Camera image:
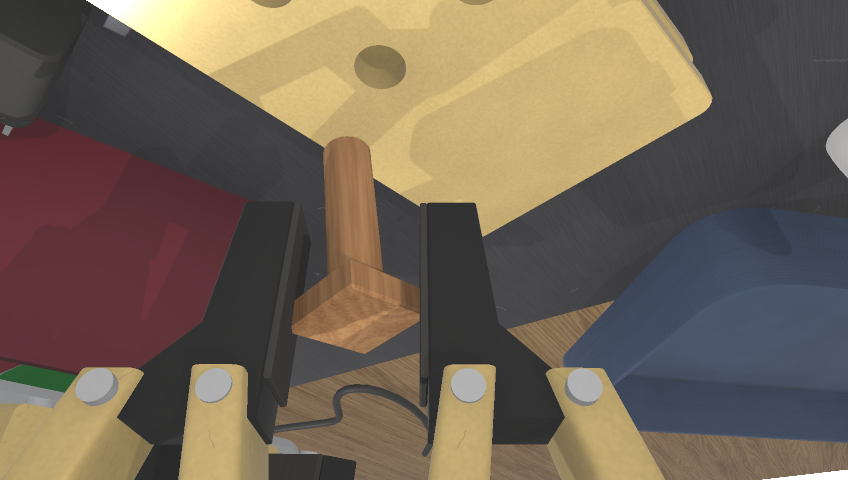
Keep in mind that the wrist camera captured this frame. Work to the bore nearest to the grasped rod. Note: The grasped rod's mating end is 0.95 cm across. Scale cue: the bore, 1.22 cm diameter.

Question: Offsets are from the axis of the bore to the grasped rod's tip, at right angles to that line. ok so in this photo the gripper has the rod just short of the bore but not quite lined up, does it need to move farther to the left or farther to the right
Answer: farther to the right
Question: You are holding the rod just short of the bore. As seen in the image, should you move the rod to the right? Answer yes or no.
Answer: Yes
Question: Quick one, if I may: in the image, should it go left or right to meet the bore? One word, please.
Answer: right
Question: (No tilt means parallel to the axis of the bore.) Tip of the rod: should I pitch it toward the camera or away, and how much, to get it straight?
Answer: Toward, 1.6°
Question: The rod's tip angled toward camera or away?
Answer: away
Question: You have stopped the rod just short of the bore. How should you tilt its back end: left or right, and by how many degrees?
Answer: Left, 7.2°
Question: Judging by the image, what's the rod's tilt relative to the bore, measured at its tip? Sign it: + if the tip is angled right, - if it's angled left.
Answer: -7.2°
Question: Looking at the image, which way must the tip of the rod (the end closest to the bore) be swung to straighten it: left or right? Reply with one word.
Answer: right
